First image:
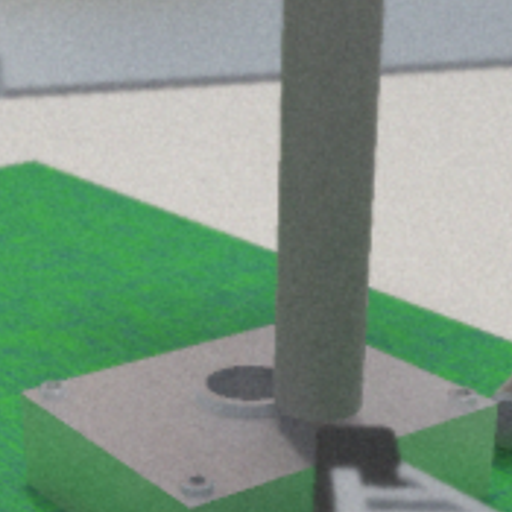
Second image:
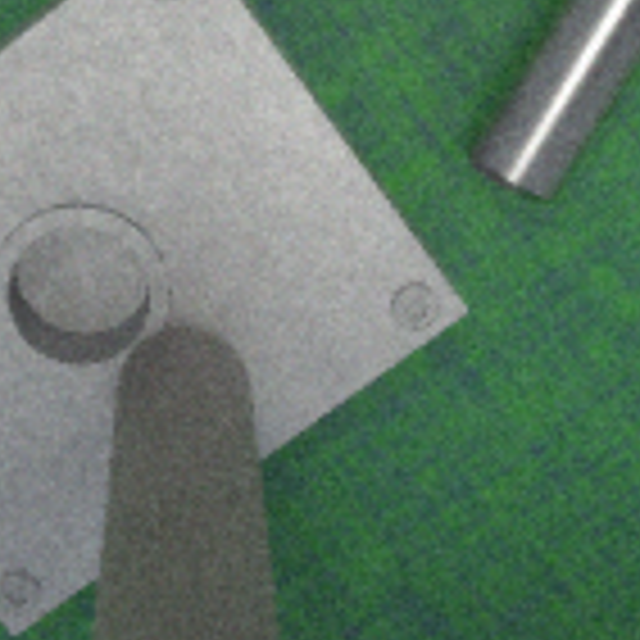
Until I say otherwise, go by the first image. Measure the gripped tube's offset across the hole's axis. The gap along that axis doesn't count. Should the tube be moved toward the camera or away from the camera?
away from the camera
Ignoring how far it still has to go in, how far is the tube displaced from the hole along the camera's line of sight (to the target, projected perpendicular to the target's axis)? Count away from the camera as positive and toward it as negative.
-13 mm
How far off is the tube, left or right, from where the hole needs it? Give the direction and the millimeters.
15 mm right
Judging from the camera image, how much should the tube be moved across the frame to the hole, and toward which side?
15 mm toward the left
